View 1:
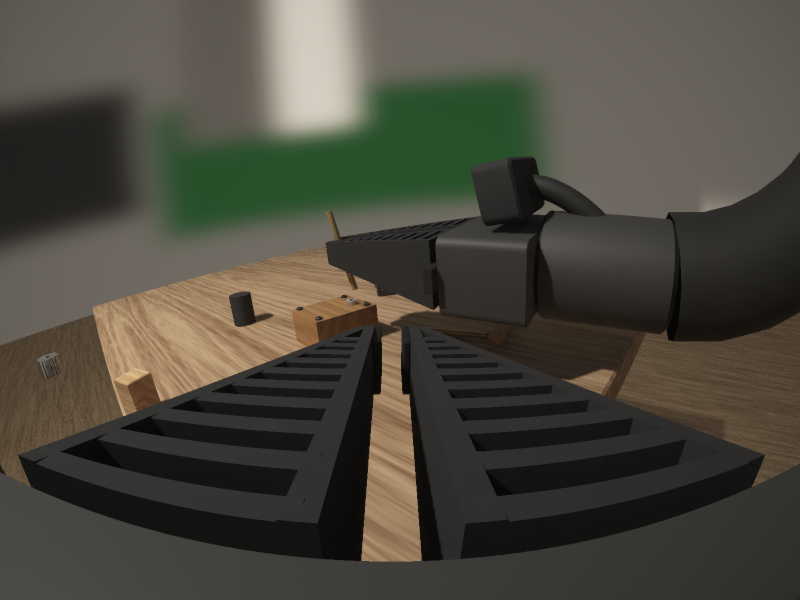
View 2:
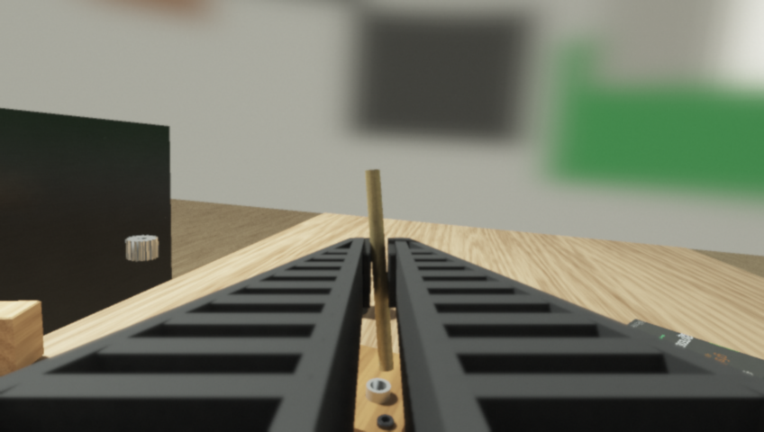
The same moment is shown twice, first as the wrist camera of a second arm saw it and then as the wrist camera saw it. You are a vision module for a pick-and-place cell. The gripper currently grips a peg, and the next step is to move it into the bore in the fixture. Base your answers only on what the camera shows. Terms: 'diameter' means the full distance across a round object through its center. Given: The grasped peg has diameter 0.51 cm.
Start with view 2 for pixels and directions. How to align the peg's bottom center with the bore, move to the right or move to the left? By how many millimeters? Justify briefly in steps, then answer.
Bottom at [386, 368], bore at [378, 385]
Gap along the axis ≈ 8.7 mm
Pushed straight in, it lands at [384, 392]
Its miss has a component of 6.6 px to the right
Scale that way ≈ 2.91 px/mm
Offset = 6.6 / 2.91 = 2.3 mm
=> 2.3 mm left
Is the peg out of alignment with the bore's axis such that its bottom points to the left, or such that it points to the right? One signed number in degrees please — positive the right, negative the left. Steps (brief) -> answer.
Bottom at [386, 368]
50 mm back along its center line: [375, 219]
If it were straight, that would be at [397, 222]
The difference has a component of 21.7 px to the left
At about 3.07 px/mm, that's 21.7 / 3.07 = 7.1 mm
Its rear end leans asin(7.1 / 50) = 8° that way, so its bottom points to the right
=> +8
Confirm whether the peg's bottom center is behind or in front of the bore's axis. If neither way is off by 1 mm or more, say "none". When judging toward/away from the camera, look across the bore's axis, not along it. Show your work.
View 2: bottom at [386, 368], bore at [378, 385]
View 1: bottom at [355, 289], bore at [351, 299]
Let g be the gap along the axis, d the offset away from view 2's camera, and s the offset to the right in view 2
s ≈ 2.3 mm
In view 2 it looks 5.3 mm out along the axis: 0.84 g + 0.54 d = 5.3
In view 1 it looks 4.3 mm across the axis (right is positive): -0.72 d + 0.69 s = 4.3
Solving: g = 8.7 mm, d = -3.8 mm
=> in front
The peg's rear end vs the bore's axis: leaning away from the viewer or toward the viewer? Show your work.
If it were straight, the peg would be seen about 59° from end-on
It's seen about 68° from end-on
Its rear end leans 68 - 59 = 9° away from the viewer, so its bottom points toward the viewer
=> away
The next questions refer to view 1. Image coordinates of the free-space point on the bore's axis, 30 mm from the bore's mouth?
[346, 264]
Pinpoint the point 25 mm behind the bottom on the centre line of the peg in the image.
[345, 260]
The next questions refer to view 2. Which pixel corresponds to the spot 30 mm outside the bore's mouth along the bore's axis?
[384, 303]
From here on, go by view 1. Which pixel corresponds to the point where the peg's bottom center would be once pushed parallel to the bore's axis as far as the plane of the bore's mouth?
[356, 299]
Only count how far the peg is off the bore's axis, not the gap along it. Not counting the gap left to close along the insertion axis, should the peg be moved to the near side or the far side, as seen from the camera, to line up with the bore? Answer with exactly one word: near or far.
far
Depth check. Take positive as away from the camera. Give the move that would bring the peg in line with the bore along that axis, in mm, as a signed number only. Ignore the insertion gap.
+1.0
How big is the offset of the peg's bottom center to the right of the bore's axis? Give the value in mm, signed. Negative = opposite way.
+4.3
